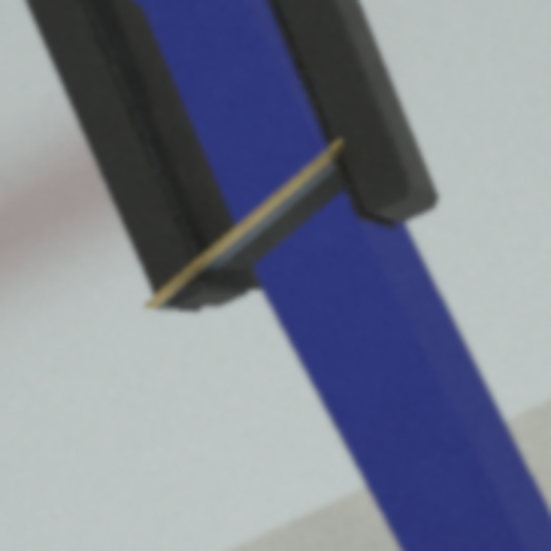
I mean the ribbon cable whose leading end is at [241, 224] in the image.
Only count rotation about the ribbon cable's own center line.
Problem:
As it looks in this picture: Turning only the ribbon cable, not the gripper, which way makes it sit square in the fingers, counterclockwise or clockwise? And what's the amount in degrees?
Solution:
Clockwise, 15.1°
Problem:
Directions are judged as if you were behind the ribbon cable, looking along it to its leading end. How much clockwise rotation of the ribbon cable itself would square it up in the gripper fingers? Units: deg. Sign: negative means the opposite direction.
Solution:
-15.1
